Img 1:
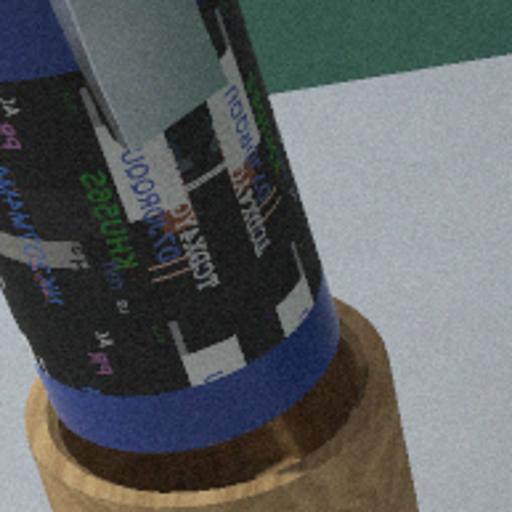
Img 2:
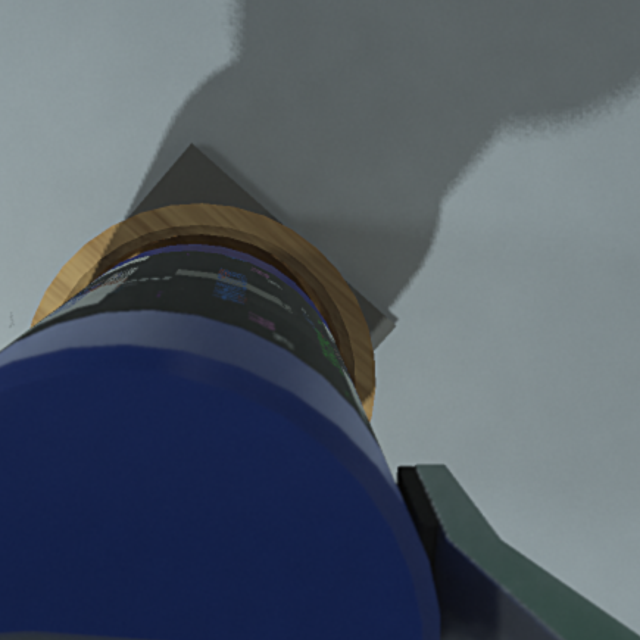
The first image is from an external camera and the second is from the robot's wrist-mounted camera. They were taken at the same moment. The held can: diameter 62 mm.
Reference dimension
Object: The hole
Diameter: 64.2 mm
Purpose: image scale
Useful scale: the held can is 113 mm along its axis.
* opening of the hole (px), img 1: [208, 387]
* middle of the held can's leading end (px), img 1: [197, 361]
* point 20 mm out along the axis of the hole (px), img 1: [188, 313]
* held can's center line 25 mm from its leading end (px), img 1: [162, 267]
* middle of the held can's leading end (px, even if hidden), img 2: [195, 390]
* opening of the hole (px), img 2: [199, 382]
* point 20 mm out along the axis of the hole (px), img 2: [197, 398]
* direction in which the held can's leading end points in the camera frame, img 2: [0.04, -0.22, 0.98]
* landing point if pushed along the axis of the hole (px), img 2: [195, 385]
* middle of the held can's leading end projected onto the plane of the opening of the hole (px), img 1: [204, 387]
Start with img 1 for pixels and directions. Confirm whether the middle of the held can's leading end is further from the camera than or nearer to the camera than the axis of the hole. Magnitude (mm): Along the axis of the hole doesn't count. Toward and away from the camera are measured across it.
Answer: further, 0.4 mm
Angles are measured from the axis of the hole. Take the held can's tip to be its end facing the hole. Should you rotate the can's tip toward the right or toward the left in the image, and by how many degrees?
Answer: Toward the left, 4°
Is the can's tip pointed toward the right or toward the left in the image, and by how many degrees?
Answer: Toward the right, 4°
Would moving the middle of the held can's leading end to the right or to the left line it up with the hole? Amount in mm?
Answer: right, 0.8 mm
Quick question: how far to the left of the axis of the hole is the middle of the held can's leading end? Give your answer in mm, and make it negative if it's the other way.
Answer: 0.8
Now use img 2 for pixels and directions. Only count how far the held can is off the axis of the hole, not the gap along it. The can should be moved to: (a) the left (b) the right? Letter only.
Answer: b
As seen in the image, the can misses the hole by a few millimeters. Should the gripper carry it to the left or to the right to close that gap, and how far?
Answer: To the right, 0.7 mm
